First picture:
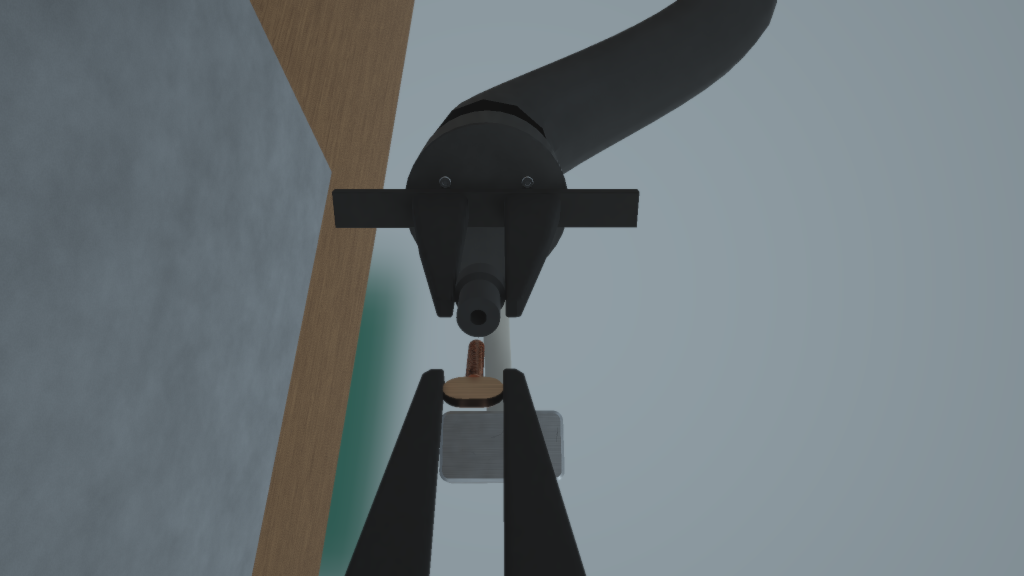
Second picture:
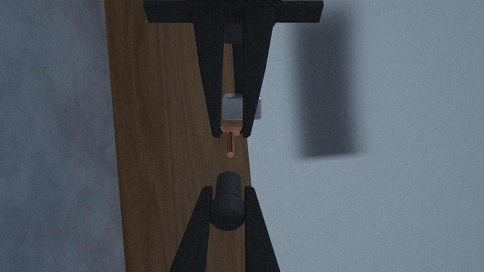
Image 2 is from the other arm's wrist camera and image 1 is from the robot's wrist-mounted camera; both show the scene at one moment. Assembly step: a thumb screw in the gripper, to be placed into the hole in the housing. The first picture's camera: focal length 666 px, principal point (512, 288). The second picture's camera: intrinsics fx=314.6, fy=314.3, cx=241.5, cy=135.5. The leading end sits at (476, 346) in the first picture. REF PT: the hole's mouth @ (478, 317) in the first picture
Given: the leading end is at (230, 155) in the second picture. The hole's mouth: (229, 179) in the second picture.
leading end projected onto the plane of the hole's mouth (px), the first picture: (478, 317)
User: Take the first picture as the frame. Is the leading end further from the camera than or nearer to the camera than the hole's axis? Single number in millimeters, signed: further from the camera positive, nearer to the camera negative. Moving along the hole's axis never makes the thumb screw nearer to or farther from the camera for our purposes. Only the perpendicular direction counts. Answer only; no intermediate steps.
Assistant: -0.1
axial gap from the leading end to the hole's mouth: 16.8 mm
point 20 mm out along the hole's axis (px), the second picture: (230, 150)
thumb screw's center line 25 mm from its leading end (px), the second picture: (231, 124)
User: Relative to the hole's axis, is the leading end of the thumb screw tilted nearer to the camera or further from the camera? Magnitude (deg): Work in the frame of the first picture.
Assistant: 0°
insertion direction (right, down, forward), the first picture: [-0.02, -0.38, 0.93]
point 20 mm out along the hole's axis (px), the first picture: (475, 352)
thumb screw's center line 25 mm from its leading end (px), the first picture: (472, 402)
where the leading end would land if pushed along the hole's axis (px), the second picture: (229, 179)
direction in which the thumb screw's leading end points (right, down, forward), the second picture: [0.00, 0.65, -0.76]
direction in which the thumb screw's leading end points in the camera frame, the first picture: [-0.02, -0.38, 0.93]
